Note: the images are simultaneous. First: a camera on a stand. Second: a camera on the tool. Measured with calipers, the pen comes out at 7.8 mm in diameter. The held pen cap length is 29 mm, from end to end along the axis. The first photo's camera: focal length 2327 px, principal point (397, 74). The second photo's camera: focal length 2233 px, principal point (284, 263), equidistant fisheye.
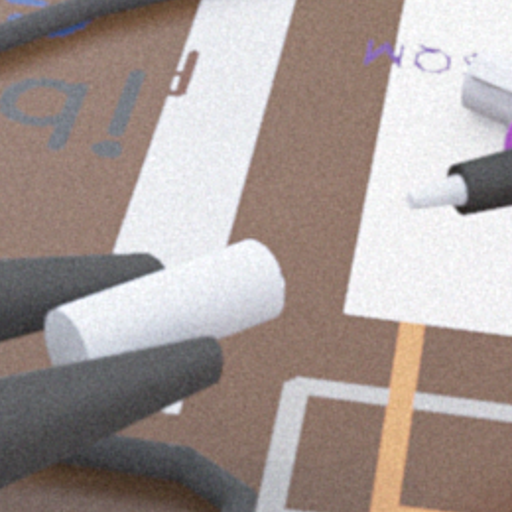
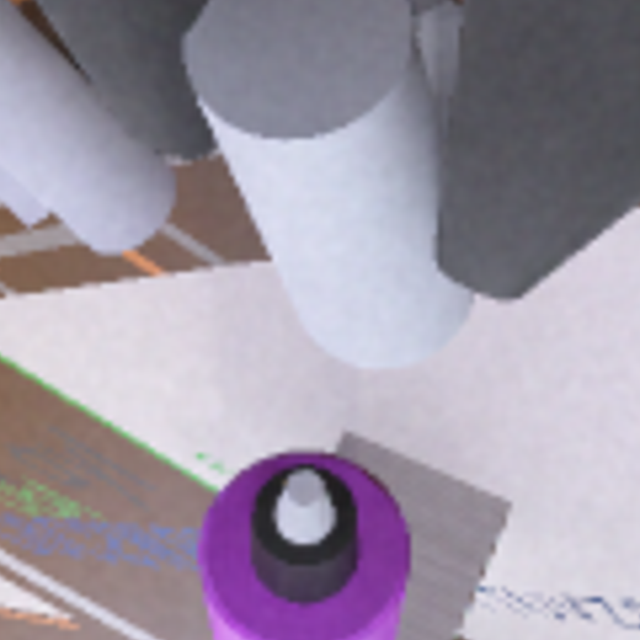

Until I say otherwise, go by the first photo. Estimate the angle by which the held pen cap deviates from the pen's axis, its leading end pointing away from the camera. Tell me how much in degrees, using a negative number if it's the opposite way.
+9

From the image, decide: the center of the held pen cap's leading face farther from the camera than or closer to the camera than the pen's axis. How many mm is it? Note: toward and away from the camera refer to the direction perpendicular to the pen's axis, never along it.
farther, 6.1 mm

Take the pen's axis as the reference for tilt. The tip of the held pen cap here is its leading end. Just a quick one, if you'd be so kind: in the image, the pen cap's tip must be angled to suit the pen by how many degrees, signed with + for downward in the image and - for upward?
+6°

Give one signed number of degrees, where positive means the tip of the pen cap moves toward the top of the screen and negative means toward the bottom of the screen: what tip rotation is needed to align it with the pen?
-6

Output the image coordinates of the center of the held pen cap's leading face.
(261, 278)

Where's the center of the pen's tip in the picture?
(410, 201)

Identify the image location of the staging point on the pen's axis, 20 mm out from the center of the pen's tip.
(270, 233)

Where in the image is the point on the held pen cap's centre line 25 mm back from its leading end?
(93, 341)

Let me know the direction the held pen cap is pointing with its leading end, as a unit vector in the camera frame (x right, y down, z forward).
[0.78, -0.25, 0.58]

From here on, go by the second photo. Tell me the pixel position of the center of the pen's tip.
(304, 488)

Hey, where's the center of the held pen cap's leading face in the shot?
(386, 284)

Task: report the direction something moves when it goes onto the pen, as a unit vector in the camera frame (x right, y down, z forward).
[0.01, 0.34, 0.94]

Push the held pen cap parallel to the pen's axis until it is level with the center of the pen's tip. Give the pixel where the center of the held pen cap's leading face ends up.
(375, 388)

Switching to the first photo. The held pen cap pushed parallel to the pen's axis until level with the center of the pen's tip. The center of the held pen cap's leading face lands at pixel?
(399, 245)
